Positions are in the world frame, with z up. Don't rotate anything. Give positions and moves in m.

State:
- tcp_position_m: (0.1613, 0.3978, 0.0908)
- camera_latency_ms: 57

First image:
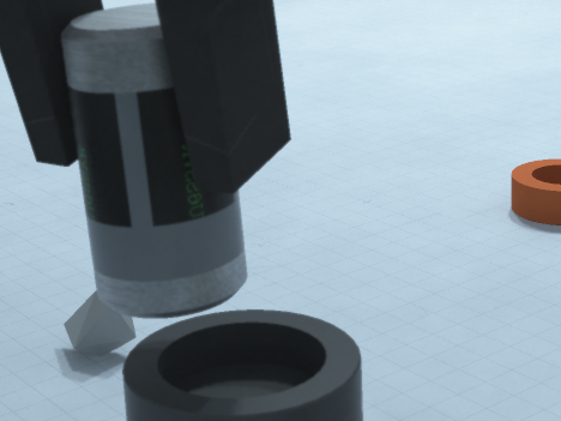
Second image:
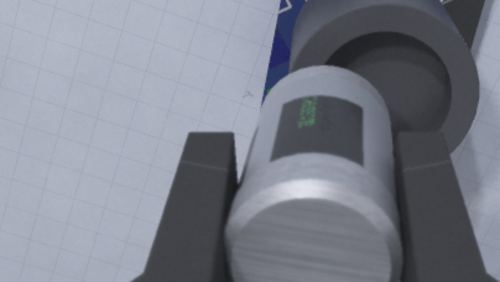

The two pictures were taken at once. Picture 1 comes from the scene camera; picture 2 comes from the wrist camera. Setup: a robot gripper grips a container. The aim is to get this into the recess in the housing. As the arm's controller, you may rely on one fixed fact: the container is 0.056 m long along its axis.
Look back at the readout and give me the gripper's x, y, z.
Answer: (0.1613, 0.3978, 0.0908)
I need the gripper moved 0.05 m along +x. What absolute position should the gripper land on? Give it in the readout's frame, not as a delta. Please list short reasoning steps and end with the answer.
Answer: Now at (0.1613, 0.3978, 0.0908)
Move by (0.0500, 0.0000, 0.0000)
x: 0.1613 + 0.0500 = 0.2113
y: 0.3978 + 0.0000 = 0.3978
z: 0.0908 + 0.0000 = 0.0908
=> (0.2113, 0.3978, 0.0908)
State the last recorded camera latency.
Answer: 57 ms
